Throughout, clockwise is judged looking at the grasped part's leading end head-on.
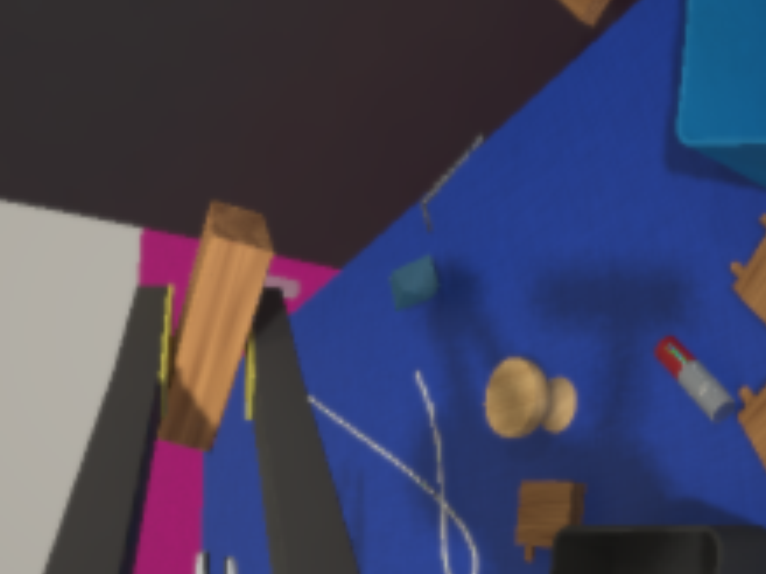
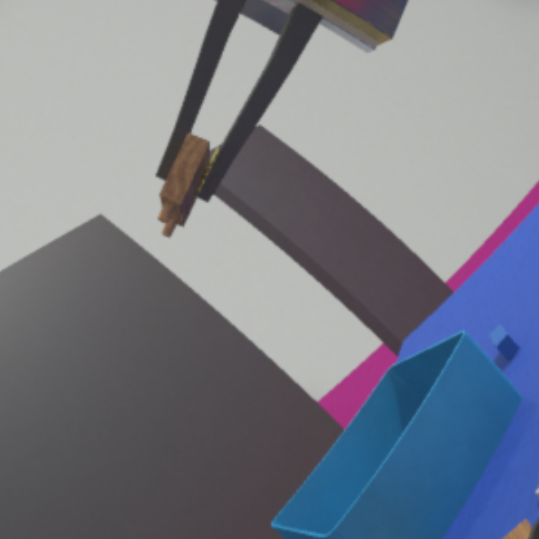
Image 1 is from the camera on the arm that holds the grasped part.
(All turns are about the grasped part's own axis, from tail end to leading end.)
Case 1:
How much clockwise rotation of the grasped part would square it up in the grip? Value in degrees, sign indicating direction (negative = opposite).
14
